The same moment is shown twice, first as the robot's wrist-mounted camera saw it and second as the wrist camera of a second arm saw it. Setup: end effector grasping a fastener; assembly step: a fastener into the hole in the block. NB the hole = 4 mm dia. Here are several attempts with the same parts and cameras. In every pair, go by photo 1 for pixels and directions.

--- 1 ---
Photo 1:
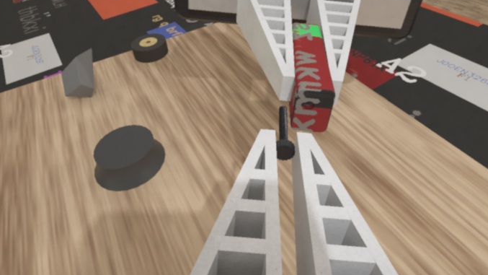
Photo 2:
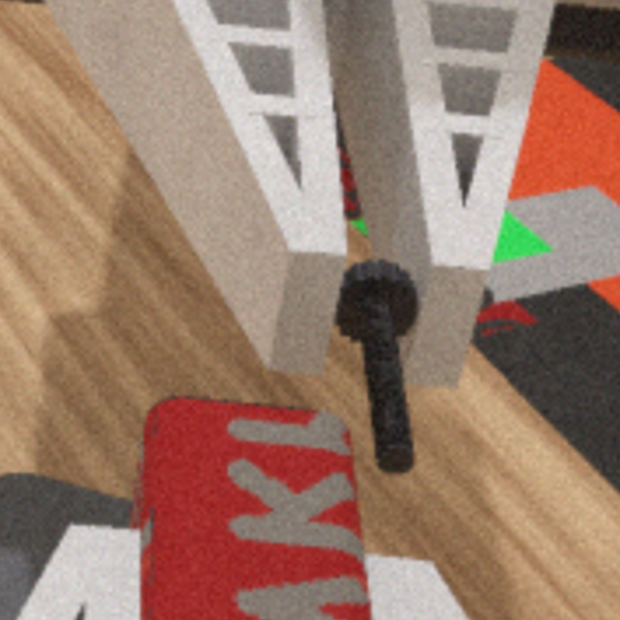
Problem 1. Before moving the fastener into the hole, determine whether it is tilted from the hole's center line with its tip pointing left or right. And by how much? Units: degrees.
right, 1°

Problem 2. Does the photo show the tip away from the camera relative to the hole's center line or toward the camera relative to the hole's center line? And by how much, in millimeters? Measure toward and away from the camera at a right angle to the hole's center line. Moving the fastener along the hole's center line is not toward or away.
toward, 2 mm
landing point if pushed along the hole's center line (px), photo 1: (282, 102)

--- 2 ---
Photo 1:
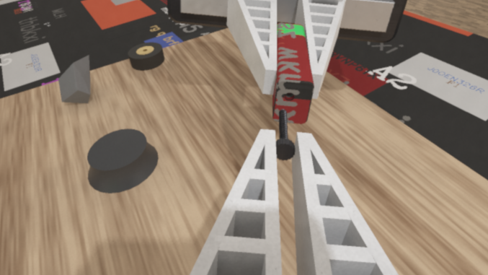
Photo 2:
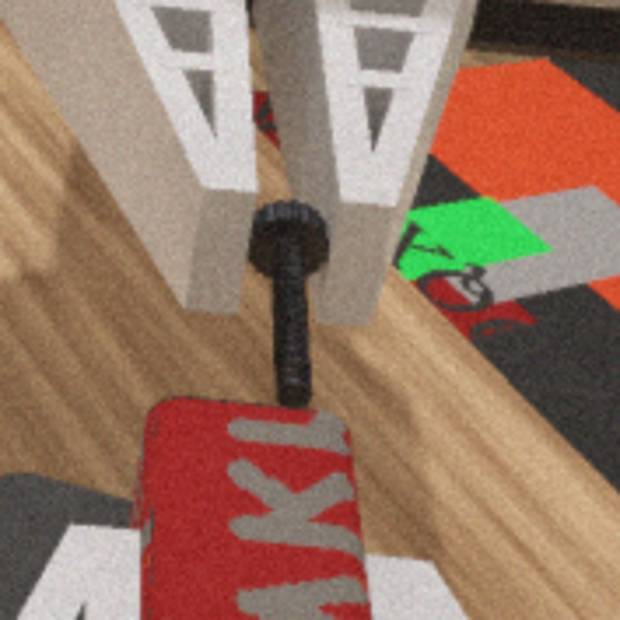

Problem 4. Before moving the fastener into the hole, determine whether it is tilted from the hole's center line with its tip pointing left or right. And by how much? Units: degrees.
0°

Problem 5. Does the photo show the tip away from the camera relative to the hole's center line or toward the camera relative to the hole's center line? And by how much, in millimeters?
toward, 1 mm
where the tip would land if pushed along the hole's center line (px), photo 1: (282, 95)

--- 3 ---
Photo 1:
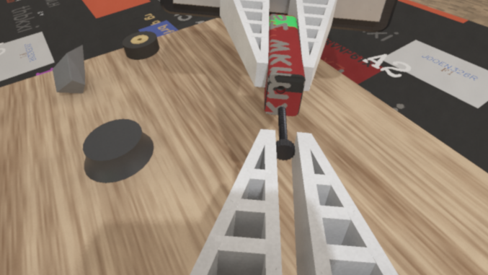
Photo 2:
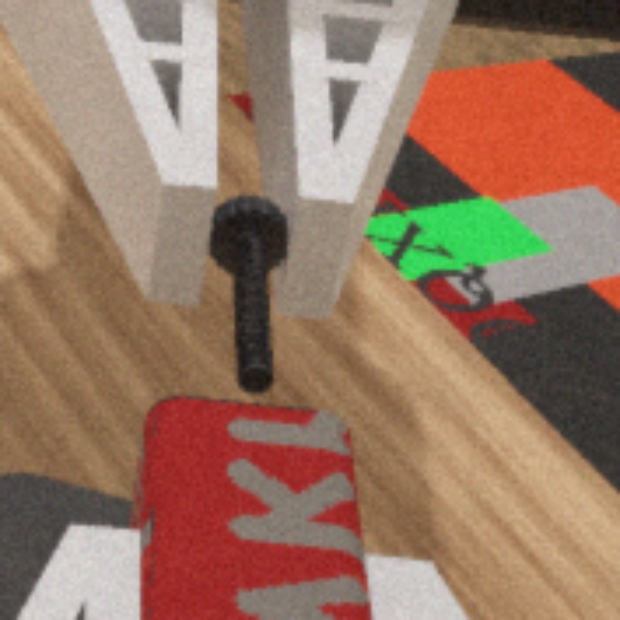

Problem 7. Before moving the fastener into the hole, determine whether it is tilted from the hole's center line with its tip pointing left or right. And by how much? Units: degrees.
0°

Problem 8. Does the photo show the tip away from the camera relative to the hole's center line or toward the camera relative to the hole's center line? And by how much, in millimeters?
0 mm
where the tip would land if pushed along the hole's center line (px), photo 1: (280, 89)

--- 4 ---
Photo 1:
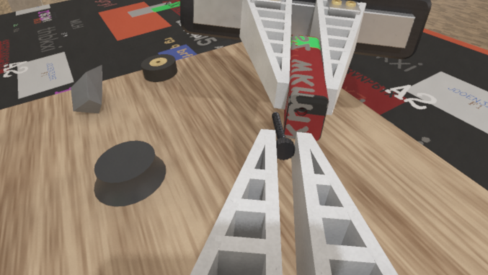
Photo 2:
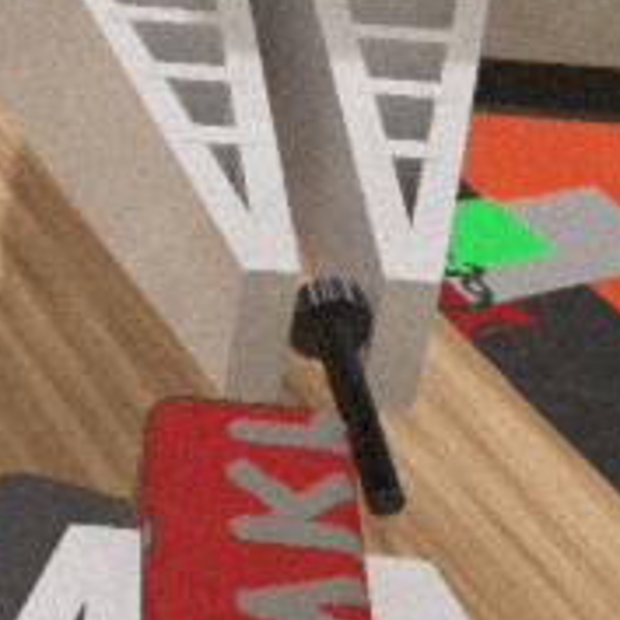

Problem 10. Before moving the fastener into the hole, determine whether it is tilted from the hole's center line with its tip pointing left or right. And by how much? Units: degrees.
left, 10°

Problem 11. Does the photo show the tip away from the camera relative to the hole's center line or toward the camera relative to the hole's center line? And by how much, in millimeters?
away, 1 mm
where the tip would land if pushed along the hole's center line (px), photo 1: (275, 112)
